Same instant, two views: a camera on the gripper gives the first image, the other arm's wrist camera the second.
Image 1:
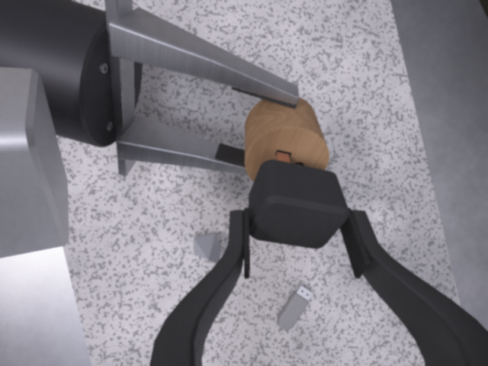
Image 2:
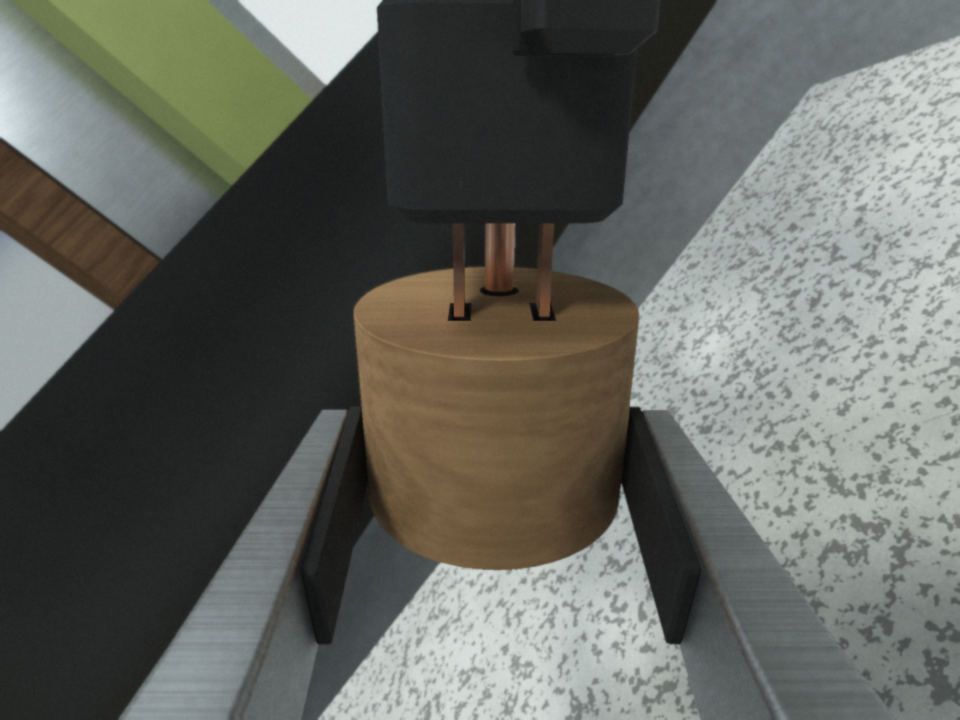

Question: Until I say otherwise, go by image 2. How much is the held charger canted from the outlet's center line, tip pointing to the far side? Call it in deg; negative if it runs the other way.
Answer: 0
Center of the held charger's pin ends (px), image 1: [287, 164]
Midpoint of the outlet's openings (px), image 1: [288, 164]
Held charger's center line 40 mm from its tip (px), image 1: [297, 224]
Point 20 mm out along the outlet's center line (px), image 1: [292, 191]
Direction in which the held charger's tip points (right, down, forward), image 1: [0.00, -0.70, 0.72]
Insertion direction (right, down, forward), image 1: [0.00, -0.70, 0.72]
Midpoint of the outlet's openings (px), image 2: [500, 301]
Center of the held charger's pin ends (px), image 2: [500, 301]
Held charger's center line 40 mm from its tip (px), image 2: [504, 18]
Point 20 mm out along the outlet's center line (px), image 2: [501, 173]
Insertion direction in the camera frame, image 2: [0.00, 0.91, 0.41]
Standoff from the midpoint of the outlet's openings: 0.2 mm
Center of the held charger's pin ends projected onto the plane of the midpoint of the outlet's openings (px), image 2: [500, 302]
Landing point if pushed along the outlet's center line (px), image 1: [287, 164]
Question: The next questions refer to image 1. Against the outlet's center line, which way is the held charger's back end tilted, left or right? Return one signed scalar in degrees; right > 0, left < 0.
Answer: 0
